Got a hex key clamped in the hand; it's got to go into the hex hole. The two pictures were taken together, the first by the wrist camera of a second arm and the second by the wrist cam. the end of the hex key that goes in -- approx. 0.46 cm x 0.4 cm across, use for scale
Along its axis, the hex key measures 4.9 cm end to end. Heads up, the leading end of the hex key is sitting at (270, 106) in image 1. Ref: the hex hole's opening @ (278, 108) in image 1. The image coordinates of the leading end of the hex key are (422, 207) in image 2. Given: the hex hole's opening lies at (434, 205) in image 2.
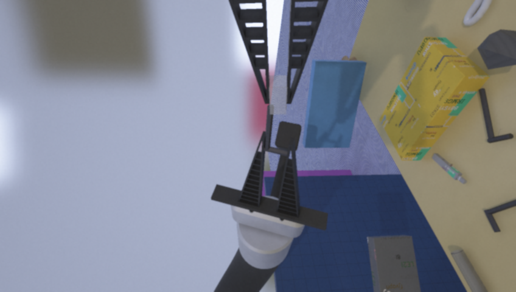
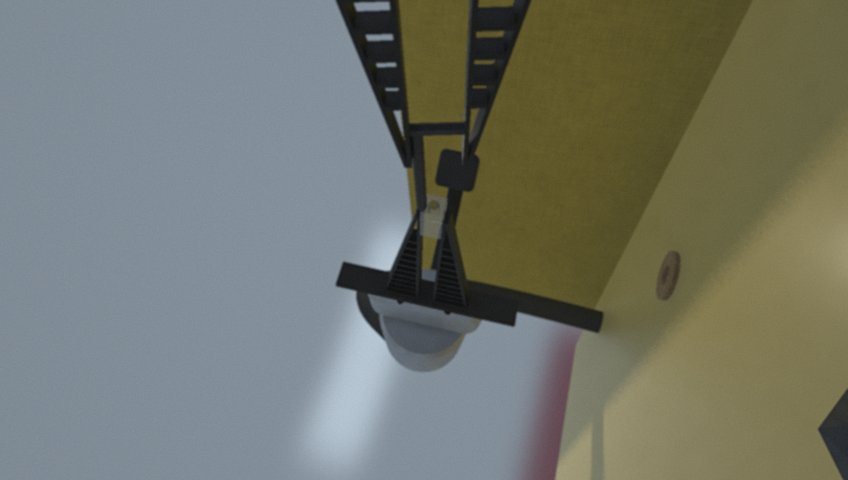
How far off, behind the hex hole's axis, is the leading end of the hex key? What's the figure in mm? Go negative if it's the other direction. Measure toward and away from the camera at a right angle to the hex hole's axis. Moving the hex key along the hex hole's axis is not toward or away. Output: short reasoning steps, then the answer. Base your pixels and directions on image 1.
Leading end at (270, 106), hex hole at (278, 108)
Gap along the axis ≈ 1.2 mm
Pushed straight in, it lands at (270, 104)
Its miss has a component of 3.8 px away from the viewer
Scale that way ≈ 1.21 px/mm
Offset = 3.8 / 1.21 = 3.1 mm
=> 3.1
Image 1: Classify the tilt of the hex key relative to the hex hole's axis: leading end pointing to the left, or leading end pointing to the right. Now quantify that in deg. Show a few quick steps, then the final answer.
Leading end at (270, 106)
30 mm back along its center line: (268, 135)
If it were straight, that would be at (271, 132)
The difference has a component of 3.4 px to the left
At about 1.35 px/mm, that's 3.4 / 1.35 = 2.5 mm
Its rear end leans asin(2.5 / 30) = 5° that way, so its leading end points to the right
=> 5° right
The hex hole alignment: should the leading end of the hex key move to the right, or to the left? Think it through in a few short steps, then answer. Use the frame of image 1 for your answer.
Leading end at (270, 106), hex hole at (278, 108)
Gap along the axis ≈ 1.2 mm
Pushed straight in, it lands at (270, 104)
Its miss has a component of 7.3 px to the left
Scale that way ≈ 1.57 px/mm
Offset = 7.3 / 1.57 = 4.6 mm
=> right
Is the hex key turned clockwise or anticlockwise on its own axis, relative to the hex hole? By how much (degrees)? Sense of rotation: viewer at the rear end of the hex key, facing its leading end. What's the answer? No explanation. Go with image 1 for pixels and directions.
13° anticlockwise
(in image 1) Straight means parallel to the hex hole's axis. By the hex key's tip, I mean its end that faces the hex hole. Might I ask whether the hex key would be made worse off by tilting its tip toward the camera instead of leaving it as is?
No
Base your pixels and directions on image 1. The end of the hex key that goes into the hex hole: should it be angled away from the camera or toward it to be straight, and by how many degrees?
Toward the camera, 6°
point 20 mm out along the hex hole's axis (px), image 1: (278, 126)
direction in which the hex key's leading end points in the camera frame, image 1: [0.03, -0.61, -0.79]
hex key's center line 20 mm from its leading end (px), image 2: (419, 178)
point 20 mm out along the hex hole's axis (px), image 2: (436, 180)
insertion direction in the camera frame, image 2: [-0.03, 0.42, 0.91]
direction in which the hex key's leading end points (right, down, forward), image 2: [0.03, 0.52, 0.85]
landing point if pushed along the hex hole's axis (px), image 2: (422, 208)
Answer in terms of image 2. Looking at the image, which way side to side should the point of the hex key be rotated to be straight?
Left
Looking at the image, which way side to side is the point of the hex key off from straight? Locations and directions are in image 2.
Right
